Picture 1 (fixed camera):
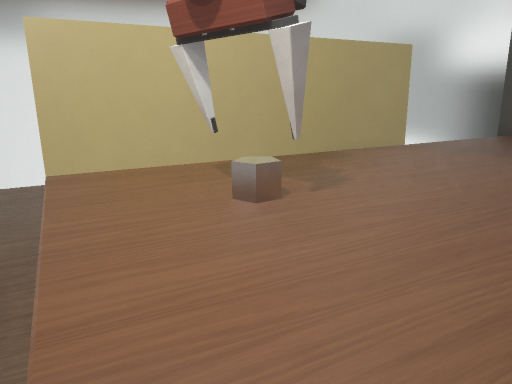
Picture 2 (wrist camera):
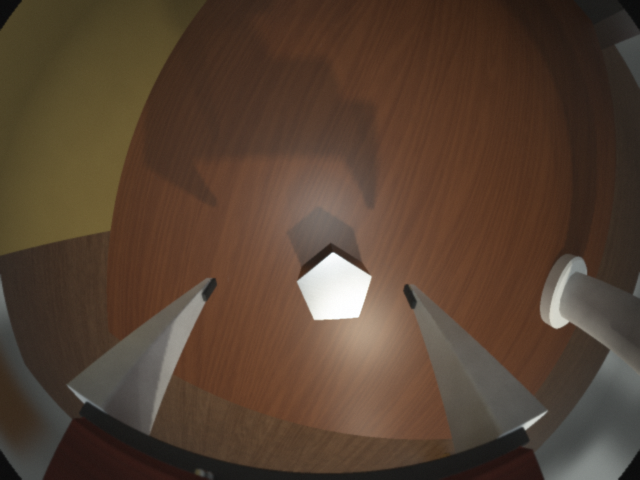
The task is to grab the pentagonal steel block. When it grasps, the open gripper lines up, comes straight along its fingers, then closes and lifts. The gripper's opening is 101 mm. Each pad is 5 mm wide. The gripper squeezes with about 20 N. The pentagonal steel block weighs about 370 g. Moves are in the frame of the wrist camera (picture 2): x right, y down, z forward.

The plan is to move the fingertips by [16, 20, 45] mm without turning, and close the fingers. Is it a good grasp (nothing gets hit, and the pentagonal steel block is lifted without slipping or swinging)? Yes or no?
Yes
